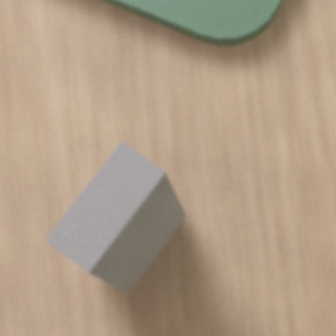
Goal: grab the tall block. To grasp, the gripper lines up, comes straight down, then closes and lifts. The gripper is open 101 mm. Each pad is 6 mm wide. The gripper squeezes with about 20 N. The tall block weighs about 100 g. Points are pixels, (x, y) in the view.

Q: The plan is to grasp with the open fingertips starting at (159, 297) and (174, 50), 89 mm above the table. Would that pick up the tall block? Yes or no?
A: No
